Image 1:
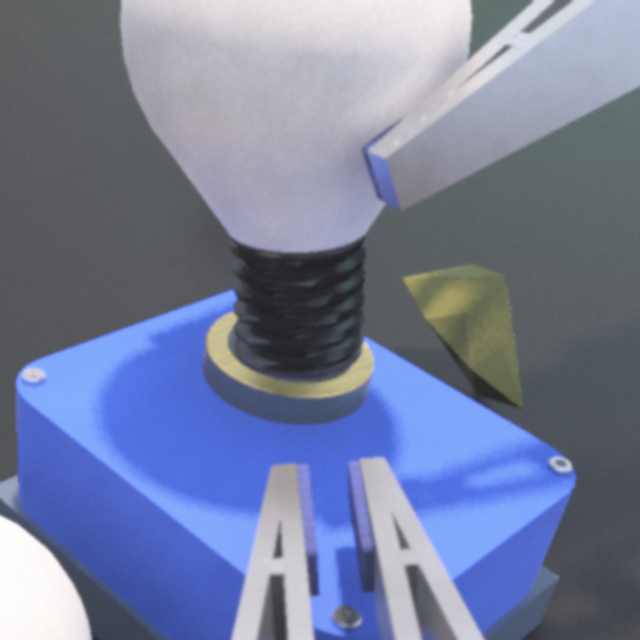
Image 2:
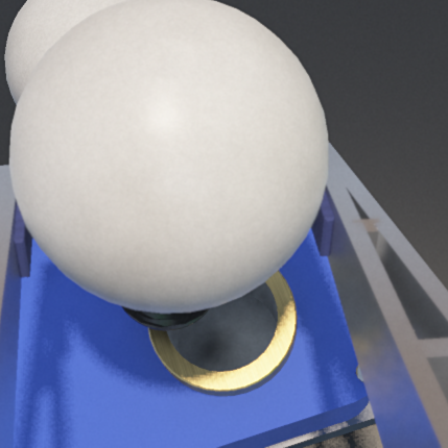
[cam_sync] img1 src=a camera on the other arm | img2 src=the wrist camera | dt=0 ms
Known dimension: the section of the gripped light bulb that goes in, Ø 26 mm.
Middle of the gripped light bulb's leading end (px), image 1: (299, 351)
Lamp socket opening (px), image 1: (290, 347)
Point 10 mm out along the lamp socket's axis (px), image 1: (298, 306)
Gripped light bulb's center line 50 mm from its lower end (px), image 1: (296, 89)
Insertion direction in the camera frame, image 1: [-0.15, 0.78, 0.61]
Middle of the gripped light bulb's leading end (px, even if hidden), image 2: (165, 282)
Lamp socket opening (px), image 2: (220, 315)
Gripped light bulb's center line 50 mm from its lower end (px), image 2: (167, 179)
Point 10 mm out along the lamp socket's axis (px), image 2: (217, 304)
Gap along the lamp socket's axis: 7.7 mm
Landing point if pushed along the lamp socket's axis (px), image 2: (170, 291)
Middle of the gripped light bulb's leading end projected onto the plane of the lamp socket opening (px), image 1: (293, 383)
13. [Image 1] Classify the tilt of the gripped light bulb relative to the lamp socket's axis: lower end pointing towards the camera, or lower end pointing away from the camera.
Towards
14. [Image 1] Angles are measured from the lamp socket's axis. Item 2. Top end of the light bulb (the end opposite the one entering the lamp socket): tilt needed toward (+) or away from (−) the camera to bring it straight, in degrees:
3°
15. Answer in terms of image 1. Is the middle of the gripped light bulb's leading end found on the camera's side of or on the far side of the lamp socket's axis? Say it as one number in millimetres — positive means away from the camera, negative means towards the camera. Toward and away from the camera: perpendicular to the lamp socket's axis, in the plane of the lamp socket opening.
-13.9
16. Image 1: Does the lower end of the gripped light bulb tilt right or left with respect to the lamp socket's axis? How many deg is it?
Right, 10°
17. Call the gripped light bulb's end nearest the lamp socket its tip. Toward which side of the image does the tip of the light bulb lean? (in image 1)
Right
